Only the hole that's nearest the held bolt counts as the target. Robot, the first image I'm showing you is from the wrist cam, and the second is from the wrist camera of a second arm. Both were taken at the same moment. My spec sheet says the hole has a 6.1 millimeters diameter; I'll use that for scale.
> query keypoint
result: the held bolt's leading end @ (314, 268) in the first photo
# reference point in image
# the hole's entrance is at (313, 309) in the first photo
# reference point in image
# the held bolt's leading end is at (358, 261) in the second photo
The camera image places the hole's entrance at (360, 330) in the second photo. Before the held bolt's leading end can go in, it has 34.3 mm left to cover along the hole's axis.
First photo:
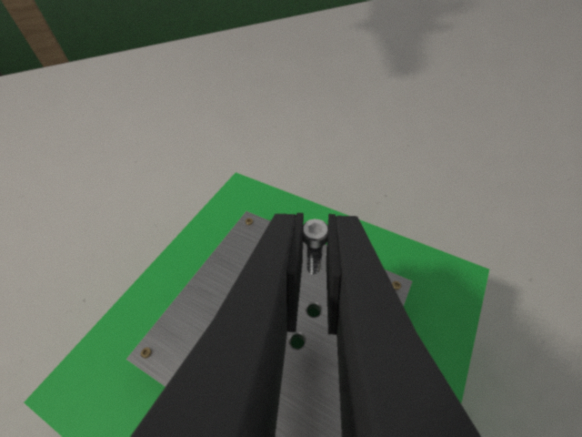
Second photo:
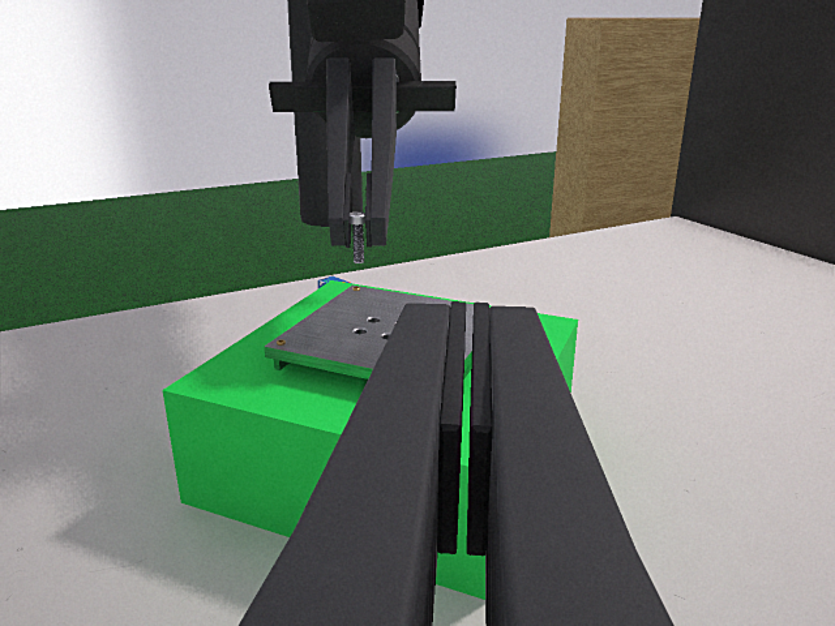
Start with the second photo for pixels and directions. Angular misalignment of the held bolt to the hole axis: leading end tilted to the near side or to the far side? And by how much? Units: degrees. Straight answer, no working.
0°
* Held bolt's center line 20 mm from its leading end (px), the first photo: (315, 233)
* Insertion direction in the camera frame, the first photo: [0.04, 0.62, 0.78]
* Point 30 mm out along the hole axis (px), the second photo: (358, 271)
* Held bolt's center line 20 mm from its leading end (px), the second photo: (357, 219)
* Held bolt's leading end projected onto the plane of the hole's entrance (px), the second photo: (361, 330)
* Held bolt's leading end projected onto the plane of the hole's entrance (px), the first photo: (312, 309)
